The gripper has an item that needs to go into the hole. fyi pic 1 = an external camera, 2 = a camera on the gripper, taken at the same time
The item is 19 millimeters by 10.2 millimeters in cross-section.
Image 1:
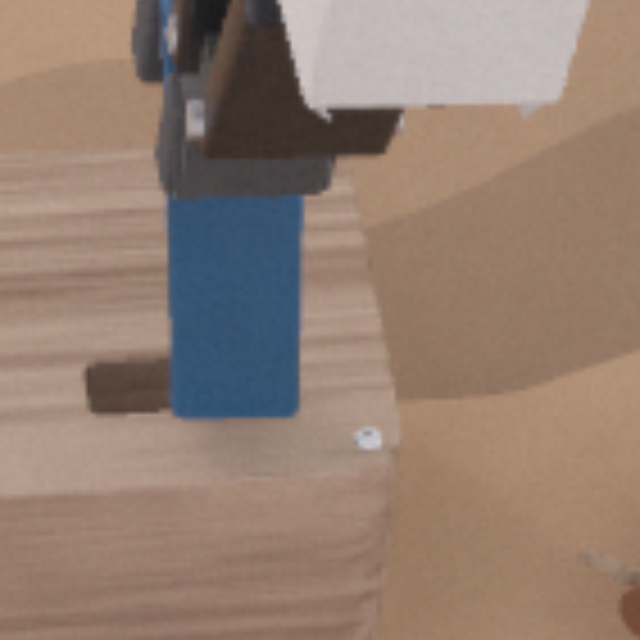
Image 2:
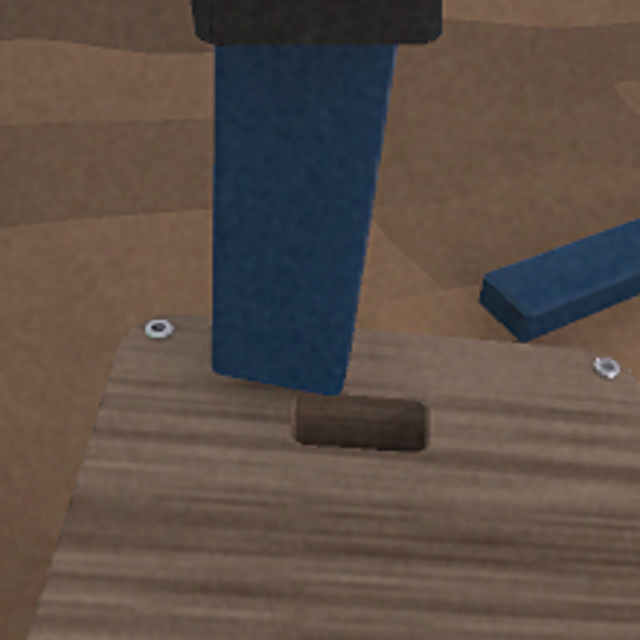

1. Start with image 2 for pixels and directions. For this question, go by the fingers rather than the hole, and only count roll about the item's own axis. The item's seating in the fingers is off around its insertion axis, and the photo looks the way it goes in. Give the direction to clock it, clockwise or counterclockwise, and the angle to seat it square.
counterclockwise, 9°
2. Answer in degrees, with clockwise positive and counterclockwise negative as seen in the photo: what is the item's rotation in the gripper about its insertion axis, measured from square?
+9°
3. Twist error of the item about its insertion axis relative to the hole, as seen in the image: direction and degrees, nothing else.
clockwise 7°
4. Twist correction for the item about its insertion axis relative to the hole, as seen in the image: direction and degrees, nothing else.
counterclockwise 7°
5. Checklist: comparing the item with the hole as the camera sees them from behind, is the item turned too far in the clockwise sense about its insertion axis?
Yes
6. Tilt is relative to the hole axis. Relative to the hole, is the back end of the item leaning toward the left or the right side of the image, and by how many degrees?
Toward the right side, 2 degrees
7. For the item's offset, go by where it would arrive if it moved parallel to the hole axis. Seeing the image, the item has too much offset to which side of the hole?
The left
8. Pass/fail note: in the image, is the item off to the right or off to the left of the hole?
Off to the left
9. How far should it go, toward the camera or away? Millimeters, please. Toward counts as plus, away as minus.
+6.7 mm
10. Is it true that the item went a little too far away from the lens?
Yes
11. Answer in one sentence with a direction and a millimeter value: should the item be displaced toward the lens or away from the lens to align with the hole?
It should be displaced 6.7 mm toward the lens.
